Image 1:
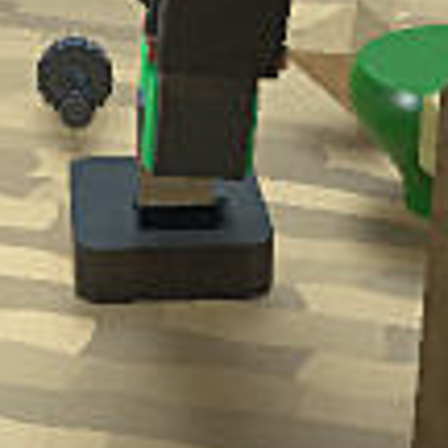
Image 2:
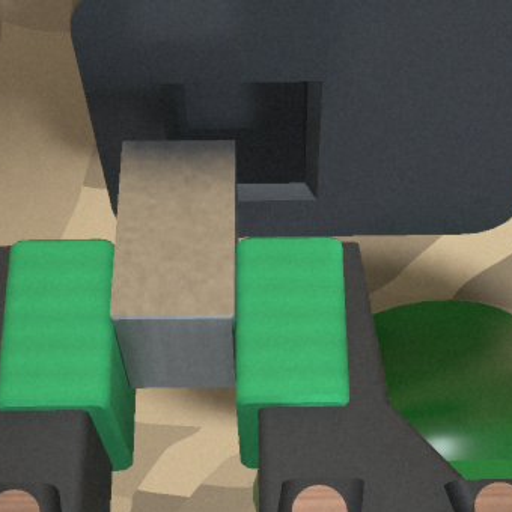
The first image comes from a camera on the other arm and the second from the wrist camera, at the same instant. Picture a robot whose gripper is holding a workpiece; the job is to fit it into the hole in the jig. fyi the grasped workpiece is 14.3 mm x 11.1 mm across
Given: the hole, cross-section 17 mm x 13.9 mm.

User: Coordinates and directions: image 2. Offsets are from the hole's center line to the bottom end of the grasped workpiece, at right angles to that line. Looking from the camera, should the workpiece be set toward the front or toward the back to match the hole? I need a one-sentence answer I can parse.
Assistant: It should be set toward the back.
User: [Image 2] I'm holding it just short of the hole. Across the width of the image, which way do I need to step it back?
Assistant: To the right.
